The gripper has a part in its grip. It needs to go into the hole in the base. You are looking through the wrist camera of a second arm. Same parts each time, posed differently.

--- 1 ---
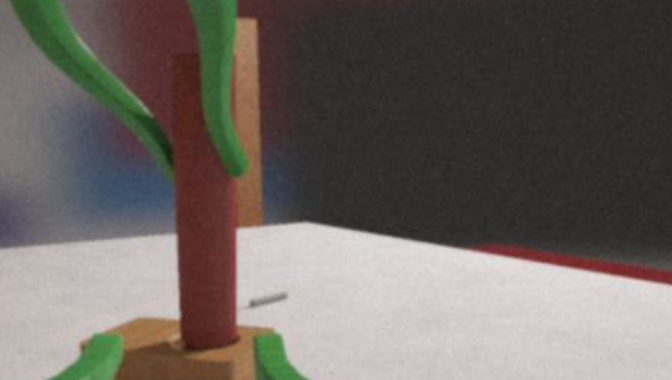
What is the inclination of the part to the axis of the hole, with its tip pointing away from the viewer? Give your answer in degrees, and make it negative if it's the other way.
6
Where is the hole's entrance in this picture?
[203, 339]
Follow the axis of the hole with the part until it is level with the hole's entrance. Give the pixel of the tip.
[208, 340]

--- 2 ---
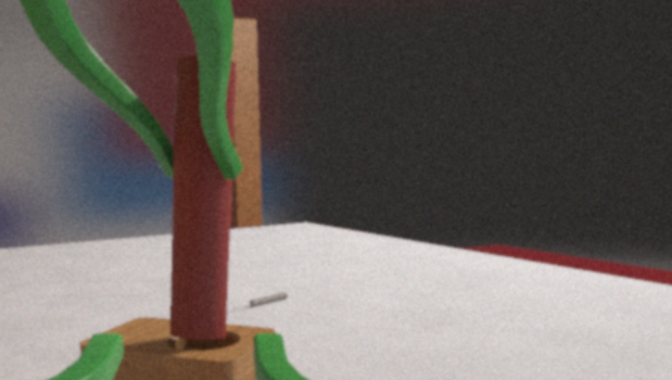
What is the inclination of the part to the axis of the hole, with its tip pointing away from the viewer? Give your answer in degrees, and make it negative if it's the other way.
-6
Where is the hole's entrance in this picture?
[203, 339]
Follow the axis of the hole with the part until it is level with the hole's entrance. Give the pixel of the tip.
[198, 340]

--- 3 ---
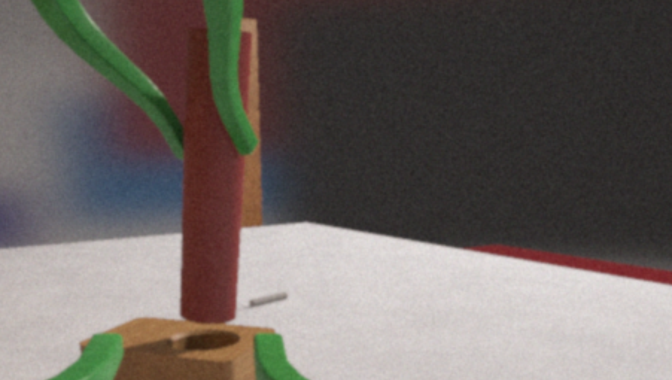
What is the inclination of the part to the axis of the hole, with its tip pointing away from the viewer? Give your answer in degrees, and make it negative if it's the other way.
4
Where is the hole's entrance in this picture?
[203, 339]
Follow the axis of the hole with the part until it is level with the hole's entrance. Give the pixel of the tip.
[209, 338]
